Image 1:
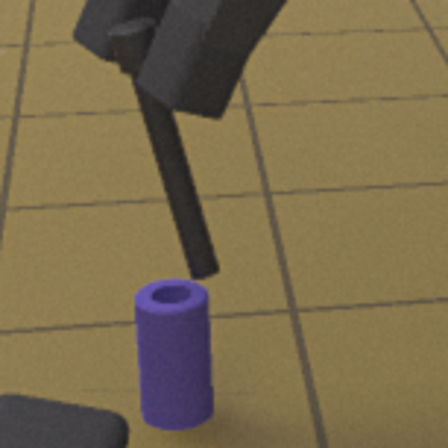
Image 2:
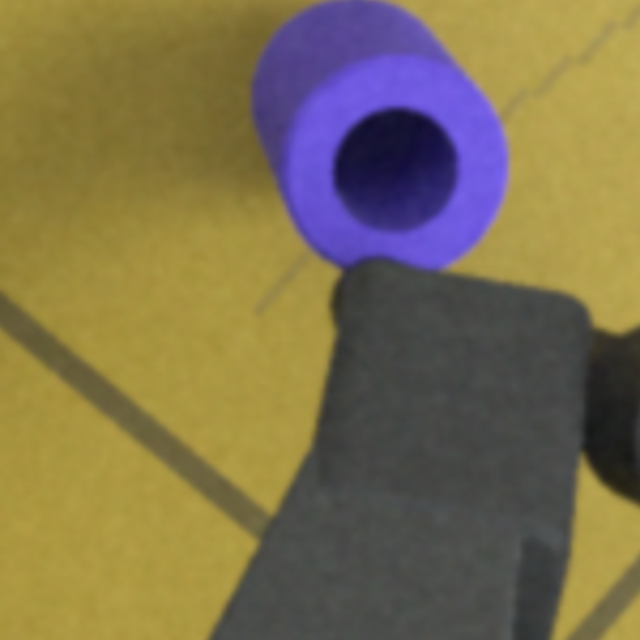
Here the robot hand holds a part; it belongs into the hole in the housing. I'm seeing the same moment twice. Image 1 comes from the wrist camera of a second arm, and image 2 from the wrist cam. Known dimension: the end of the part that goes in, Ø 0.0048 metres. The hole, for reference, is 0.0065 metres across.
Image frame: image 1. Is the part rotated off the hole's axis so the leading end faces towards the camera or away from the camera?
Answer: towards

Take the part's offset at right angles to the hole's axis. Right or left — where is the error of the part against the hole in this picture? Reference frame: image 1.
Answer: Right

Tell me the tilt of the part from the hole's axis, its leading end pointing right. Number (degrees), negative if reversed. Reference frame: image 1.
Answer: 13

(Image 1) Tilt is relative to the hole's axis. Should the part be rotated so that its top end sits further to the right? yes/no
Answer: yes

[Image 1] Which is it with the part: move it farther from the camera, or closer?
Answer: Move it closer to the camera, 3.5 mm.

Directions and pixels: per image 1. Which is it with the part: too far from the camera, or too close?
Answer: Too far from the camera, 3.5 mm.
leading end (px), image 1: (205, 273)
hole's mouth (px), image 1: (171, 294)
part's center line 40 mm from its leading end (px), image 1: (134, 34)
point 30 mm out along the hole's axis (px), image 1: (161, 114)
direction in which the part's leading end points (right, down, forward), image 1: [0.21, 0.91, 0.35]
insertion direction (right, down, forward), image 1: [-0.02, 0.92, 0.39]
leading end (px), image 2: (375, 303)
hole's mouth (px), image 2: (395, 169)
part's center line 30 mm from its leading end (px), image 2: (609, 393)
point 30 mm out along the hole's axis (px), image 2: (481, 316)
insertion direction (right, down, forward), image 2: [-0.20, -0.08, 0.98]
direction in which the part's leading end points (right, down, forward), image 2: [-0.41, 0.03, 0.91]
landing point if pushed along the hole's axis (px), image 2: (371, 295)
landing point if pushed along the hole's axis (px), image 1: (205, 282)

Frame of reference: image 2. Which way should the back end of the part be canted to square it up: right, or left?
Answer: It should be canted left.

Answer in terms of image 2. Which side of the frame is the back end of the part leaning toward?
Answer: Right
